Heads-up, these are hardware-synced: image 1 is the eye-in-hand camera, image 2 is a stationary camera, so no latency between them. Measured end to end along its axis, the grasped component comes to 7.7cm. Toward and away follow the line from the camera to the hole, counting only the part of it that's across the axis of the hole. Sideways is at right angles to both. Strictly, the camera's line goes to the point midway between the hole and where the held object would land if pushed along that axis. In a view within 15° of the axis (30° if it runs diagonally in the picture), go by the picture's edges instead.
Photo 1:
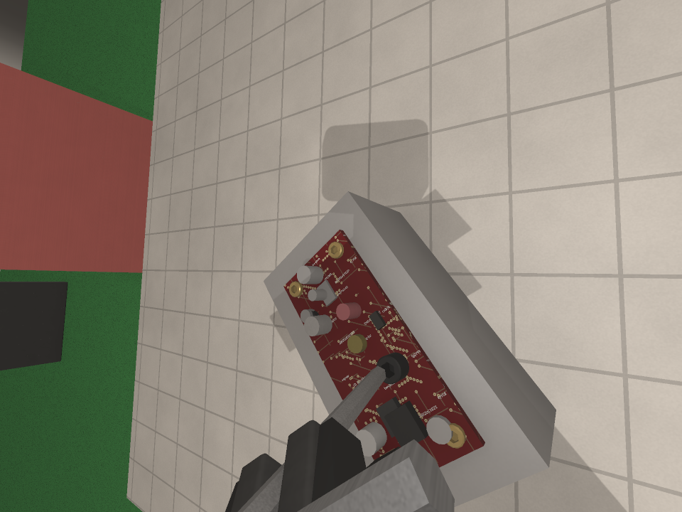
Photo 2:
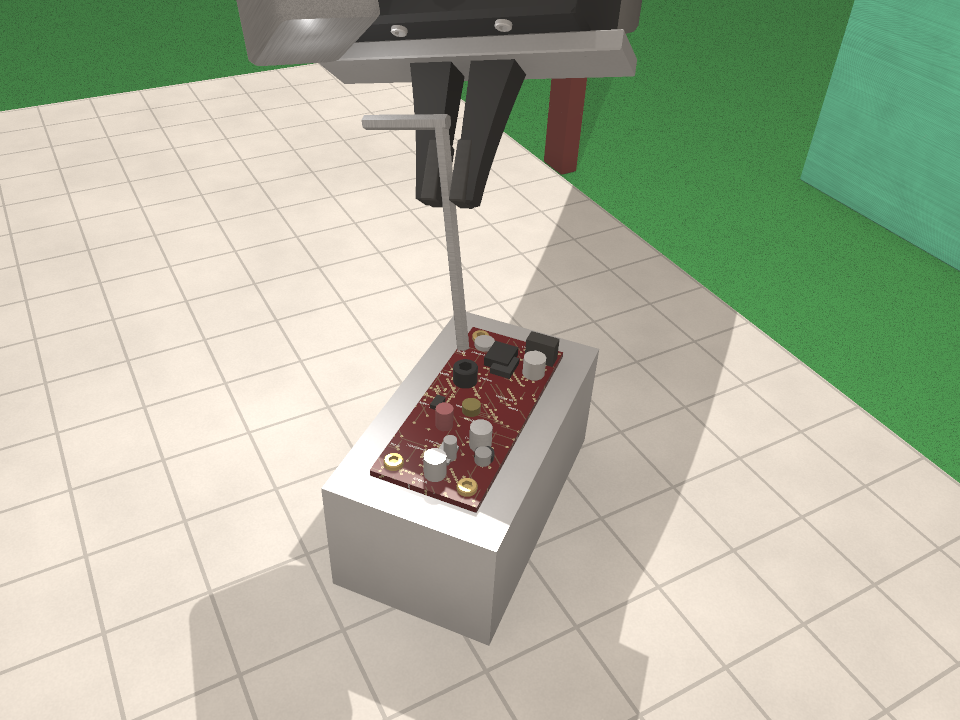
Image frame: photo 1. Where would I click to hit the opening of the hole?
(387,370)
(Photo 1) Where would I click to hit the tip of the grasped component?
(378,373)
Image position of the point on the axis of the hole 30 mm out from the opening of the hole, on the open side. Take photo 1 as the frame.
(329,397)
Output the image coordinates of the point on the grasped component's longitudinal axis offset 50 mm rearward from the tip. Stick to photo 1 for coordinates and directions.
(300,467)
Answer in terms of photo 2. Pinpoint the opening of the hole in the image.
(465,366)
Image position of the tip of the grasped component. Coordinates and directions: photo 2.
(463,348)
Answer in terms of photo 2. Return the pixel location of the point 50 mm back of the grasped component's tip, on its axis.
(448,202)
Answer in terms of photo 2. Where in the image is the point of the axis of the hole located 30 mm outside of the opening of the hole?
(468,293)
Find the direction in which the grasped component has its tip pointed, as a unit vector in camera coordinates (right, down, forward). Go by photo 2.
[0.08, 0.90, 0.44]
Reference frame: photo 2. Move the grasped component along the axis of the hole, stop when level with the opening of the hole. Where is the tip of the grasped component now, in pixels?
(462,365)
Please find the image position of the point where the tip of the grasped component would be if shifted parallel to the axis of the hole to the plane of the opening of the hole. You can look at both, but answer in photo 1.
(390,368)
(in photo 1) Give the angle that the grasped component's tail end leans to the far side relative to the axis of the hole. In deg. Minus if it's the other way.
-13
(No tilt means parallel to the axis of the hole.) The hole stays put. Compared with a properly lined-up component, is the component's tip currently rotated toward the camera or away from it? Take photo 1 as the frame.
The tip is rotated 13° away from the camera.
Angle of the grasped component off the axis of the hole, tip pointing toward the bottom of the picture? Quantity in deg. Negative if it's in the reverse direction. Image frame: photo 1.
-8
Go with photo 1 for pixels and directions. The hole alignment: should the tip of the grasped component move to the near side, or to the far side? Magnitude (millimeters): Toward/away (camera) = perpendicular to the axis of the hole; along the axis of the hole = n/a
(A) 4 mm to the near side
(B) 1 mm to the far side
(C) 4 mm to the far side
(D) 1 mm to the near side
B
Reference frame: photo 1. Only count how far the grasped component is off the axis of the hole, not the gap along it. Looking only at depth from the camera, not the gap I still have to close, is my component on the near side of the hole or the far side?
It's on the near side.
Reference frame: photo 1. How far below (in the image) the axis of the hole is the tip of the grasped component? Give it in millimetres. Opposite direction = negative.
0
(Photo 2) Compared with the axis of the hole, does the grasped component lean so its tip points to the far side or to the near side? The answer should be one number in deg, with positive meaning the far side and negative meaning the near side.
-13
